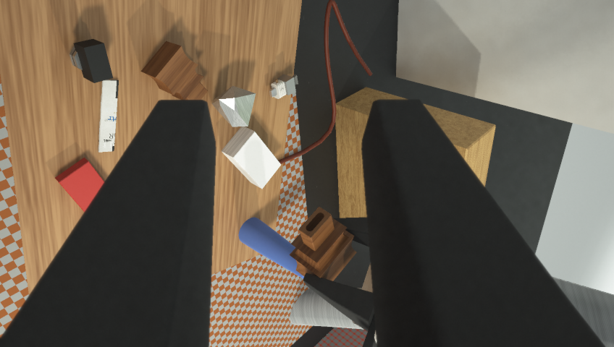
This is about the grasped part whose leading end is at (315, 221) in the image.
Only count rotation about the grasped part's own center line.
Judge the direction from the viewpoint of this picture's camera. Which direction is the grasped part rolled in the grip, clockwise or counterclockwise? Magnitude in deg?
clockwise, 16°

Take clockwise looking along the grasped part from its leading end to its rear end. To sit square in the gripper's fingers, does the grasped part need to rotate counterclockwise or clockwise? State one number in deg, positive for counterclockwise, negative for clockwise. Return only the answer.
16

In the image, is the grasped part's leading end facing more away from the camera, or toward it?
toward
